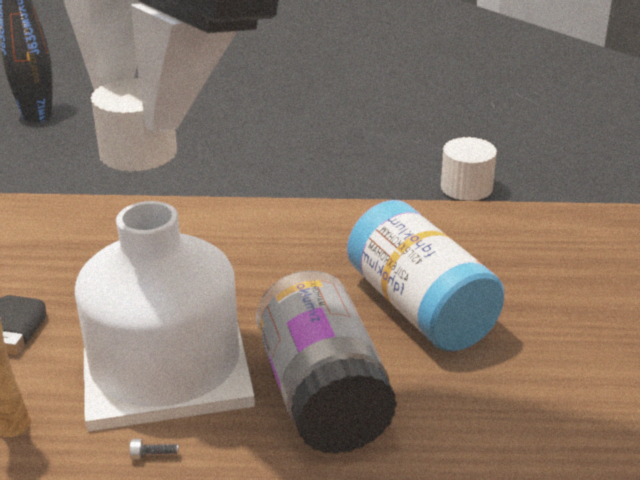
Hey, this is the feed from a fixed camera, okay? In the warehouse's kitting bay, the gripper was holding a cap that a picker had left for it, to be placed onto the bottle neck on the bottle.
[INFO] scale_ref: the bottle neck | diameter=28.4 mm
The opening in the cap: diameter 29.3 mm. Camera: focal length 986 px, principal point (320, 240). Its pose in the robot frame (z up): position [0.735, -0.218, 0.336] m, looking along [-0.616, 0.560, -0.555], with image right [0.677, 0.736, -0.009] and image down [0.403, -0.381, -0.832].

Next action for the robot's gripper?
It's lined up and straight, so push it straight on.
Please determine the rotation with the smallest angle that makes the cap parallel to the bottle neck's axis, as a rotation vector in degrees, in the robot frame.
[0, 0, 0]
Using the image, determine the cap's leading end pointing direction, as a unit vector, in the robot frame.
[-0.01, 0.00, -1.00]
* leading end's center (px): (138, 152)
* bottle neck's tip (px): (147, 216)
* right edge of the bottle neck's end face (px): (176, 212)
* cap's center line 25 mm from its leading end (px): (132, 101)
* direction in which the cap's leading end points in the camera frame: [0.01, 0.83, 0.56]
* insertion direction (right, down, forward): [0.01, 0.83, 0.55]
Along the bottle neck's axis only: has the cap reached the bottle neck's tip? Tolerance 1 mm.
no
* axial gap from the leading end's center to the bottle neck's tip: 34 mm
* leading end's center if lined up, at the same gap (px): (139, 152)
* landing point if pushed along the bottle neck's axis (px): (146, 216)
